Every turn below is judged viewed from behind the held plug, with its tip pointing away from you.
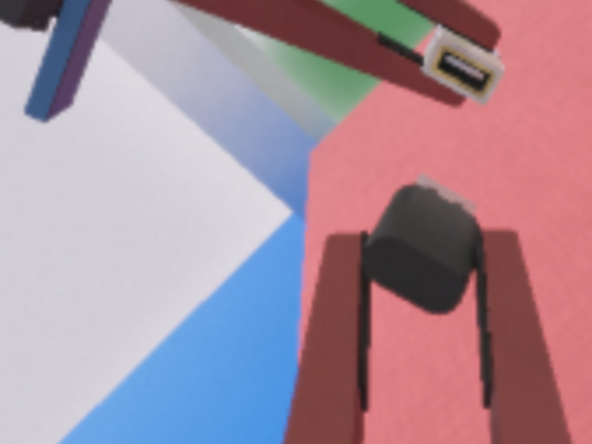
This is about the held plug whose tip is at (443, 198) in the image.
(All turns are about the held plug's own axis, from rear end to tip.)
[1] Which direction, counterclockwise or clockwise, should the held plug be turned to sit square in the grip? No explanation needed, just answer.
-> Counterclockwise
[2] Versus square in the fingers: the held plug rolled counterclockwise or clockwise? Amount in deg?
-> Clockwise, 30.0°
